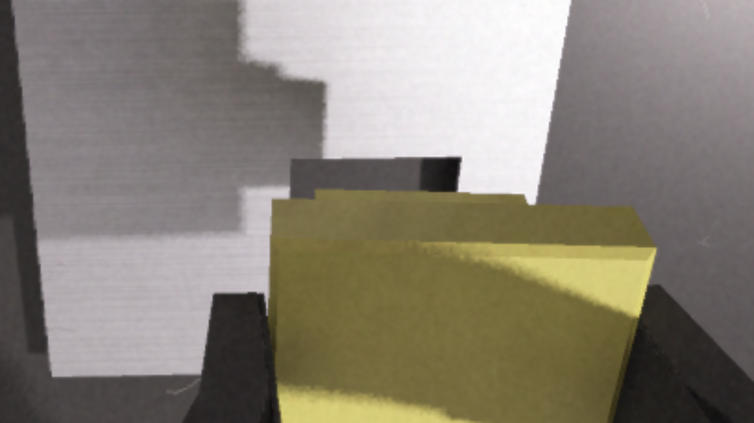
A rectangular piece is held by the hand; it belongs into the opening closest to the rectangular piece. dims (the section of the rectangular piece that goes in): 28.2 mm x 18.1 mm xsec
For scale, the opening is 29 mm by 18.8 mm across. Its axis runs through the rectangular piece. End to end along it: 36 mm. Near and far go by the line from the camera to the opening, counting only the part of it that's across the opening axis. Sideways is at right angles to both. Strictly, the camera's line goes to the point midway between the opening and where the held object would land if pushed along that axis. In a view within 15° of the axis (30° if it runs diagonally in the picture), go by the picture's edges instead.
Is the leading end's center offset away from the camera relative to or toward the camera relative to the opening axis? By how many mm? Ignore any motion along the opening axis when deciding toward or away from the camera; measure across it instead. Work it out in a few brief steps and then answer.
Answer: Leading end at (412, 249), opening at (372, 208)
Gap along the axis ≈ 34.8 mm
Pushed straight in, it lands at (374, 153)
Its miss has a component of 50.5 px toward the camera
Scale that way ≈ 5.27 px/mm
Offset = 50.5 / 5.27 = 9.6 mm
=> Toward, 9.6 mm

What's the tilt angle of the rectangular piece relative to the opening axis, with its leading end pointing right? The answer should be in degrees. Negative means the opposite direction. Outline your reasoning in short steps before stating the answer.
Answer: Leading end at (412, 249)
30 mm back along its center line: (434, 370)
If it were straight, that would be at (459, 368)
The difference has a component of 23.7 px left
At about 8.68 px/mm, that's 23.7 / 8.68 = 2.7 mm
Its rear end leans asin(2.7 / 30) = 5° that way, so its leading end points right
=> 5
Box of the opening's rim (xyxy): [287, 156, 462, 257]
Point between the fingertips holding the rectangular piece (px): (430, 342)
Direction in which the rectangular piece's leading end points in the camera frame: [0.08, -0.55, 0.83]
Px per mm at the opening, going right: 5.9
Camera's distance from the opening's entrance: 19.0 cm
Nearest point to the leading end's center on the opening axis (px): (408, 311)
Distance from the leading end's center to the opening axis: 10.2 mm
